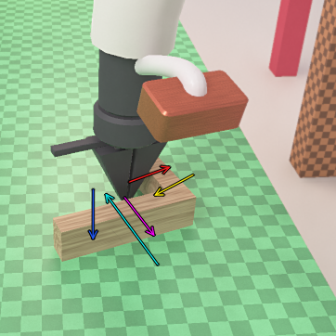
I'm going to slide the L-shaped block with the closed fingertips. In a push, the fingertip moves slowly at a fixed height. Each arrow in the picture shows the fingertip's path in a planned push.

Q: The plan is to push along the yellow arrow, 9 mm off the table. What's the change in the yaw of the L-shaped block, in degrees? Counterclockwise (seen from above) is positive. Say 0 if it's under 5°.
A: 0
